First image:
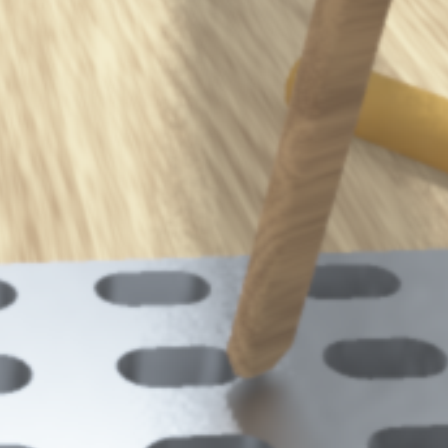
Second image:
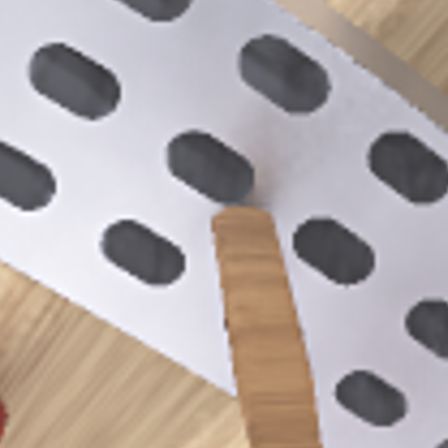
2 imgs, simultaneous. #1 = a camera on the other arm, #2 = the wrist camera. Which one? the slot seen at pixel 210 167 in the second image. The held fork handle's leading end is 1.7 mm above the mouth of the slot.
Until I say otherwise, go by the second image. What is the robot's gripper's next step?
Swing the held fork handle's tail end 5° to the left and 4° toward the viewer, pivoting on its leading end. Roll it 36° clockwise, as seen from its tail end. Move the held fork handle 6.6 mm to the left and 10.0 mm toward the viewer. Then slide it straight in.
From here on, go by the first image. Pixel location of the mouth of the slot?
(179, 366)
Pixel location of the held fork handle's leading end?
(254, 368)
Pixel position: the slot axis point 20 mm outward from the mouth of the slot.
(190, 254)
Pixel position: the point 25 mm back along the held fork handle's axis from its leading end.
(293, 225)
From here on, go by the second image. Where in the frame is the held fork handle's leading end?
(240, 212)
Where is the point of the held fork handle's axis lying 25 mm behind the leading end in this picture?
(253, 274)
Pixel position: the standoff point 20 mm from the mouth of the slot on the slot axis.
(208, 206)
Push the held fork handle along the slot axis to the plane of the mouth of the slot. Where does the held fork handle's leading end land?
(240, 209)
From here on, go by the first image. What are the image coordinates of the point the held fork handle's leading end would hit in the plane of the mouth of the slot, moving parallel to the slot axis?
(252, 377)
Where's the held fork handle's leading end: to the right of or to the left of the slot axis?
Right
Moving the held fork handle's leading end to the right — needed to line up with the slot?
No
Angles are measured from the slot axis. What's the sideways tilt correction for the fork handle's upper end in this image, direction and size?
Left, 6°
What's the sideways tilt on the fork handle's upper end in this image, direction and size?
Right, 6°
